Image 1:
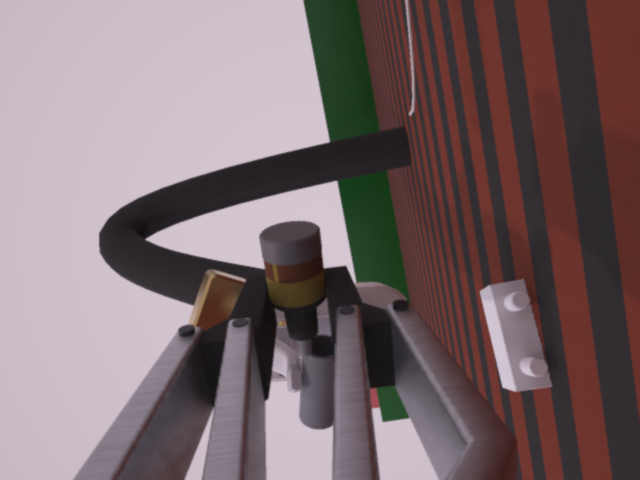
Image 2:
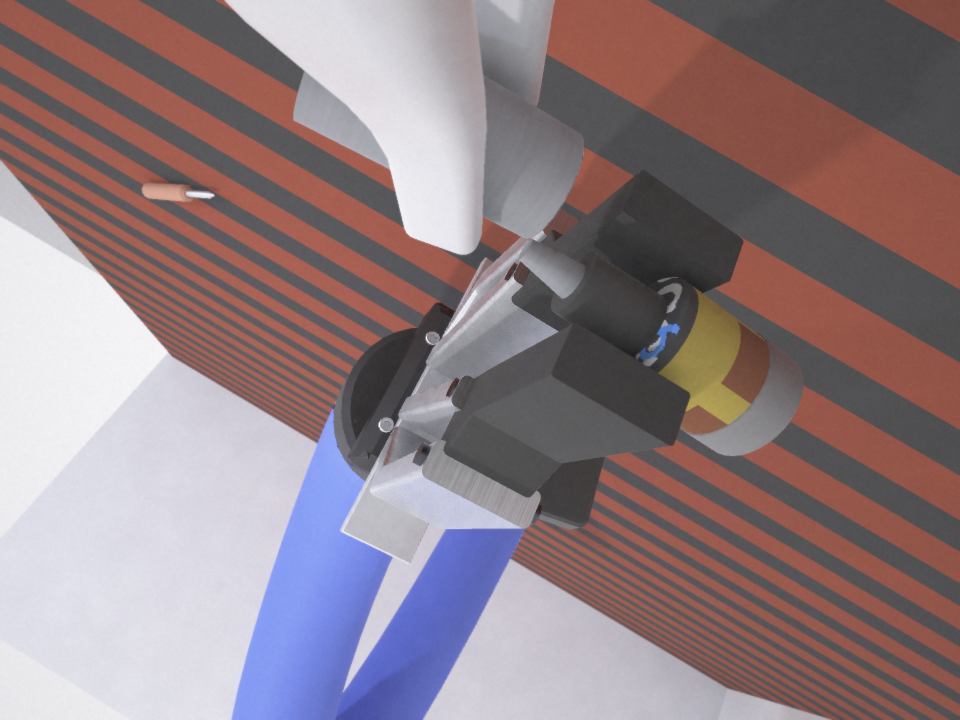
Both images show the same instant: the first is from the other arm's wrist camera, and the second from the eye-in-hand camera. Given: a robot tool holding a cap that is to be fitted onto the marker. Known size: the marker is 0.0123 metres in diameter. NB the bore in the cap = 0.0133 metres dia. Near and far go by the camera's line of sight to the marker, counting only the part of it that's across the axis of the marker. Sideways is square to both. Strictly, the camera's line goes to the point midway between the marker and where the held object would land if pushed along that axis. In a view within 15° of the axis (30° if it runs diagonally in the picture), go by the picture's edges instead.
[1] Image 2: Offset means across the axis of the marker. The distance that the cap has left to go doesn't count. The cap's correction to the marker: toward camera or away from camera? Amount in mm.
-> Away from camera, 2.1 mm.
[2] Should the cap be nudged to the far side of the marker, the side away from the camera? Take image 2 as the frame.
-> Yes
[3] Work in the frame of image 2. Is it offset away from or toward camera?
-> Toward
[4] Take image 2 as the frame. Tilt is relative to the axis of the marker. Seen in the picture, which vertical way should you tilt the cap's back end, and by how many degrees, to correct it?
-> Up, 7°
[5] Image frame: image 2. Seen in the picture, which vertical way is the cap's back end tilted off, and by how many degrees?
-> Down, 7°
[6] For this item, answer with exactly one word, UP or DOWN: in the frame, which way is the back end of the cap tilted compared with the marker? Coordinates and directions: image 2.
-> DOWN
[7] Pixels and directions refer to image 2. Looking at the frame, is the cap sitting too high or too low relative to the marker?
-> Too high
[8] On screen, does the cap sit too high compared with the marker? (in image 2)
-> Yes
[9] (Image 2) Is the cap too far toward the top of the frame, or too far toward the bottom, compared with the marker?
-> Too far toward the top
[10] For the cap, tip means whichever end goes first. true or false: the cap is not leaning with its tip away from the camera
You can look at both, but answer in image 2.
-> false
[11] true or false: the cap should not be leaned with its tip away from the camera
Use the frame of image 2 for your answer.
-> true
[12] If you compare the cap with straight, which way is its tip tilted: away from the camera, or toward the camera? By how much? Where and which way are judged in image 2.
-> Away from the camera, 7 degrees
